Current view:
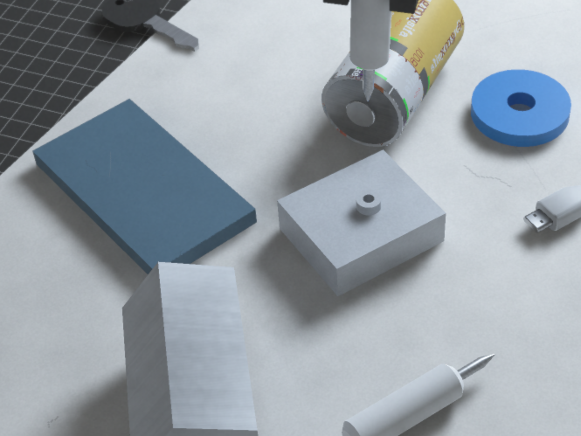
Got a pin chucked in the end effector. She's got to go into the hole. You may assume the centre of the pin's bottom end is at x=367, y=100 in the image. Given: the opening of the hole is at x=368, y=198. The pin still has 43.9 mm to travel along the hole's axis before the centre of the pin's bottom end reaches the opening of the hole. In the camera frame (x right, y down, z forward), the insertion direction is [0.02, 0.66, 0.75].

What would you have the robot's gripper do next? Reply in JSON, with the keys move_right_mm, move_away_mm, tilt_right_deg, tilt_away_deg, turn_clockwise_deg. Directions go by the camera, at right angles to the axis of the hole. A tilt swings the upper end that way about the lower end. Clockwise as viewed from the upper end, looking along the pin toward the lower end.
{"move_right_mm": 0.0, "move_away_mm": -0.2, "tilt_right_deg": -2, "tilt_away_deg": 0, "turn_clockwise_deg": 0}
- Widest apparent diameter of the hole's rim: 12 px
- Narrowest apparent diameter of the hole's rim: 8 px
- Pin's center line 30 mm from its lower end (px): x=370, y=23
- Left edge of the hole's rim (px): x=362, y=198
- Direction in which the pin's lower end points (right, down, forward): [-0.02, 0.66, 0.75]
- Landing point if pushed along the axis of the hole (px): x=368, y=198
